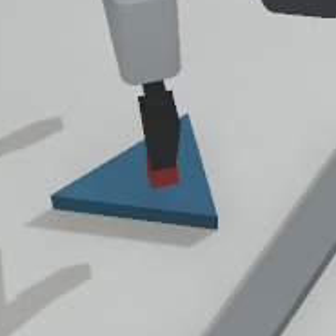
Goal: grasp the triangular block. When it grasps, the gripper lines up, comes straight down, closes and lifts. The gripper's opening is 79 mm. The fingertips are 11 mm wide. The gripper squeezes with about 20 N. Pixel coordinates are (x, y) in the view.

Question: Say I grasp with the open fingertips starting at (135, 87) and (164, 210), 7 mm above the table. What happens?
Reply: A finger hits the triangular block on the way in.
